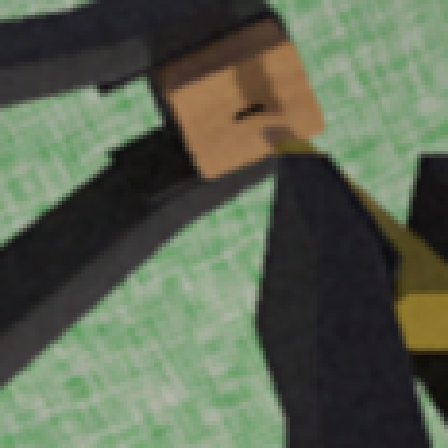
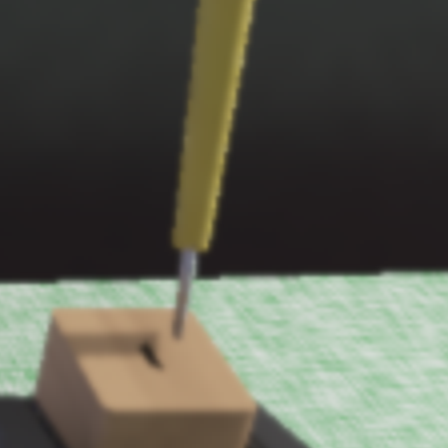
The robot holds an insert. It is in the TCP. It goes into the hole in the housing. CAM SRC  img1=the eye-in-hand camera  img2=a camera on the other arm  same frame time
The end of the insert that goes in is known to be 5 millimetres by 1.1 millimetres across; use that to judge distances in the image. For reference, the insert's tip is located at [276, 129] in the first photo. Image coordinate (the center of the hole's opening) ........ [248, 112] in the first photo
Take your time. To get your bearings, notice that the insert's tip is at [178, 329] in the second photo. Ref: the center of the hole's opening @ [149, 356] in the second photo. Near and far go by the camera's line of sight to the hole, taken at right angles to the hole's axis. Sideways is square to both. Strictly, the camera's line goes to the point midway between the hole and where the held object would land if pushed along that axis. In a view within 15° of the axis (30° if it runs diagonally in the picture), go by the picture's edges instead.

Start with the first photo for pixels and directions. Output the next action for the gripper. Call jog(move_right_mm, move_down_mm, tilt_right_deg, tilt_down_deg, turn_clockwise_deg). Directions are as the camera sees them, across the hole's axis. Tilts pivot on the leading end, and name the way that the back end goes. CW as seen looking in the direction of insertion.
jog(-3.8, -2.0, 3, 5, -26)

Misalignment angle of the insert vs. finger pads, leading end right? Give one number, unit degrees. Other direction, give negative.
5
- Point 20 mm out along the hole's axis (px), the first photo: [284, 163]
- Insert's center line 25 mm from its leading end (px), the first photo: [319, 179]
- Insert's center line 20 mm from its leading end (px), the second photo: [204, 154]
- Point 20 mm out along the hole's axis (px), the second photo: [195, 180]
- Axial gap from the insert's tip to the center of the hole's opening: 2 mm
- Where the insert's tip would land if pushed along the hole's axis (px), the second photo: [174, 342]
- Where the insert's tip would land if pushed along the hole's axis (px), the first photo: [273, 125]

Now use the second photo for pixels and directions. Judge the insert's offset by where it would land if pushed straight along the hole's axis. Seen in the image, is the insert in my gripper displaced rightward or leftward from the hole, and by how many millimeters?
Rightward, 2 mm

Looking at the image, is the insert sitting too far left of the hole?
No
